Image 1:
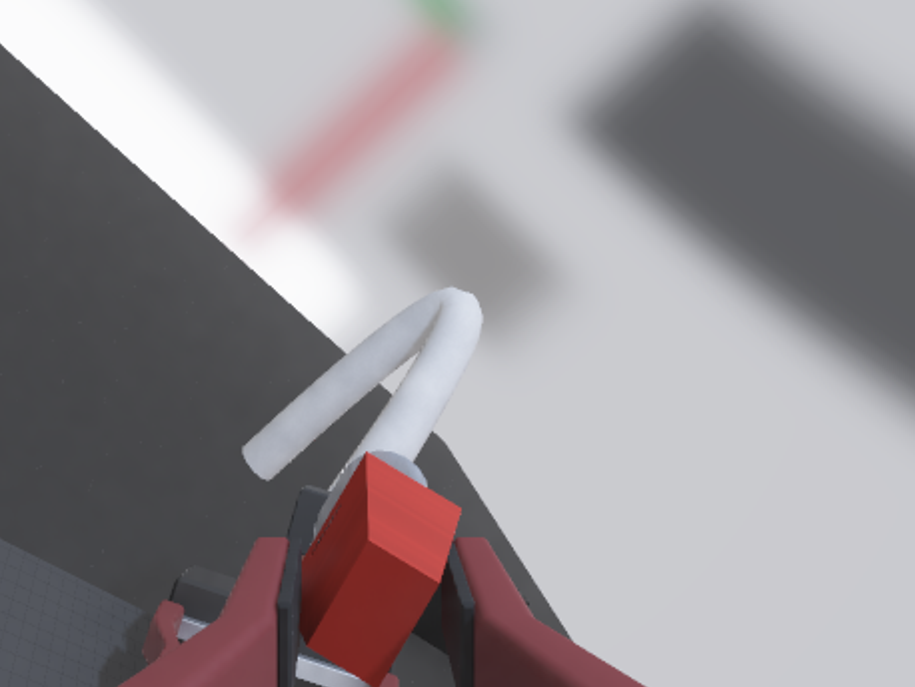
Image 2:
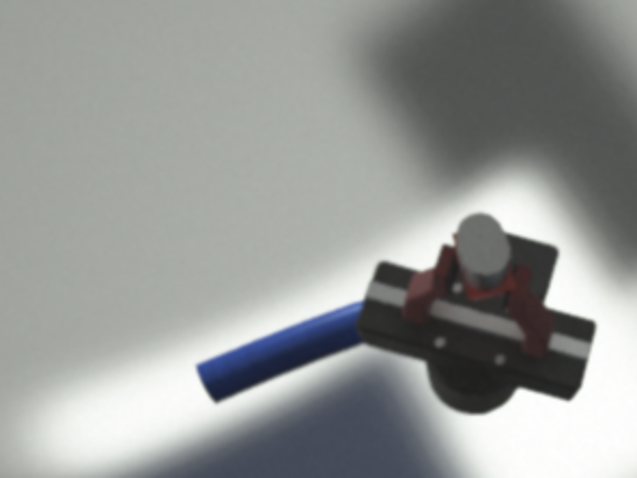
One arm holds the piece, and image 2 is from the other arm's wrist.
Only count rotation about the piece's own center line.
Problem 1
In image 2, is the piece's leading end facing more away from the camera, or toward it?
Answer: toward
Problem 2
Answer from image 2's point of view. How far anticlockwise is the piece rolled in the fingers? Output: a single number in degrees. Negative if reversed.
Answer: +30.5
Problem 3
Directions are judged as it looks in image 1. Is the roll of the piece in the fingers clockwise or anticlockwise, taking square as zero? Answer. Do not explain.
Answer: clockwise
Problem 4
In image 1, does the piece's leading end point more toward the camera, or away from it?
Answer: away
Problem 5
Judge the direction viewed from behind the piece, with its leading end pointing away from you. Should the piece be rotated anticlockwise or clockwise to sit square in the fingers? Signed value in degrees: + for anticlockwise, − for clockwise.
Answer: +30.5
